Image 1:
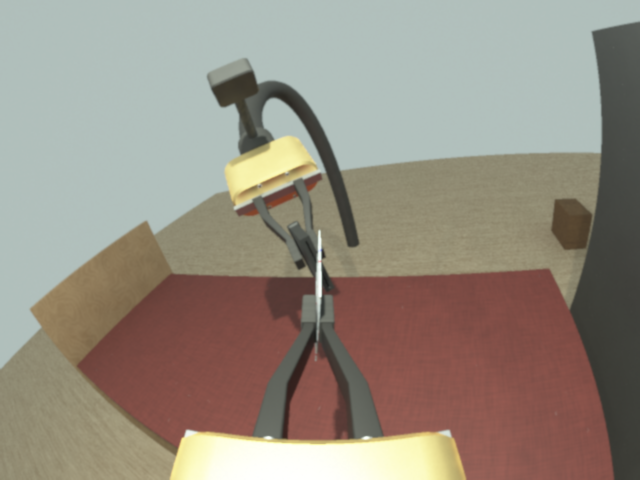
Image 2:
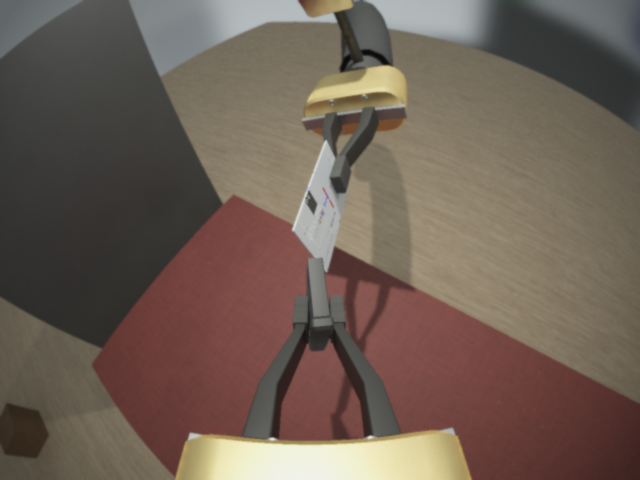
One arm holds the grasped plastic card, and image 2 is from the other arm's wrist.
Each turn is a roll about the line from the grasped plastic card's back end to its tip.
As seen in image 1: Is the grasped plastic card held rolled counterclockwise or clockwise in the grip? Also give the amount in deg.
3 degrees clockwise
